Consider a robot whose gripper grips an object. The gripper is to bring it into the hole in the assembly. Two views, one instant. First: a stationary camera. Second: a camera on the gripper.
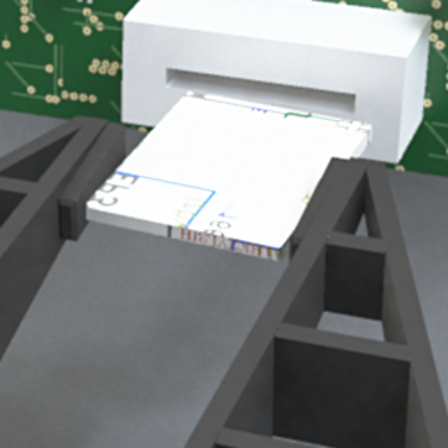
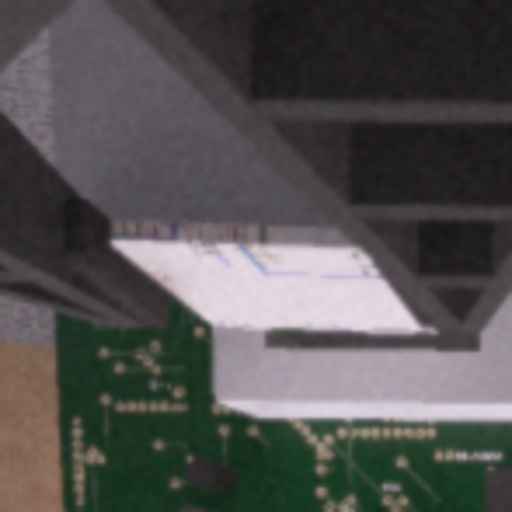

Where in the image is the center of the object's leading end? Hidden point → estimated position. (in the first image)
[278, 114]

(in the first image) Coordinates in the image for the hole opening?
[258, 90]

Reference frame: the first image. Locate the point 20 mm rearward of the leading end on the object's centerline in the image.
[219, 186]

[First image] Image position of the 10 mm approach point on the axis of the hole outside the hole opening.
[236, 122]

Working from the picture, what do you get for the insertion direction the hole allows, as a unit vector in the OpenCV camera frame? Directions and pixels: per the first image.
[0.42, -0.47, 0.78]

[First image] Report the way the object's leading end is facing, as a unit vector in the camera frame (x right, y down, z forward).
[0.49, -0.49, 0.72]

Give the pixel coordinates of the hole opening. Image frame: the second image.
[372, 337]

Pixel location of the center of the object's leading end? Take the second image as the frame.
[327, 321]

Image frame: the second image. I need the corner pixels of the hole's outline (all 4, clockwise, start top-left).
[264, 324], [480, 326], [480, 351], [264, 348]

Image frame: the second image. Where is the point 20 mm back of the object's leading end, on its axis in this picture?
[281, 271]

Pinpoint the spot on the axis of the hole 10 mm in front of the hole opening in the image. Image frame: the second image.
[346, 320]

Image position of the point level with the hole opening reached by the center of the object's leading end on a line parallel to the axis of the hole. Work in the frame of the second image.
[338, 328]

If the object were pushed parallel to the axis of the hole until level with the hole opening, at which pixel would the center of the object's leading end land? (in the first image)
[288, 101]

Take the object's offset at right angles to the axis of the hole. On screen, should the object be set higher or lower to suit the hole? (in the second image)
lower

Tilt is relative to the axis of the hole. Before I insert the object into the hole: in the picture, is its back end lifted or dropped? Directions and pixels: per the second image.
Lifted

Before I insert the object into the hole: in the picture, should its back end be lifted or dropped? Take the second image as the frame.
Dropped

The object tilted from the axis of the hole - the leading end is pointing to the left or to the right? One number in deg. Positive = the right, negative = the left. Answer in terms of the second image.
-5

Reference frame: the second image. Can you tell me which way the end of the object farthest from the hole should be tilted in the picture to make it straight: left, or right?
Left

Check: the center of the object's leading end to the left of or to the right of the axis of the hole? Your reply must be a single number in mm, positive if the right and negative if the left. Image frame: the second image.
-3.8

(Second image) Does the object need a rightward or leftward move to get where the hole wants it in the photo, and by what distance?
Rightward, 3.8 mm
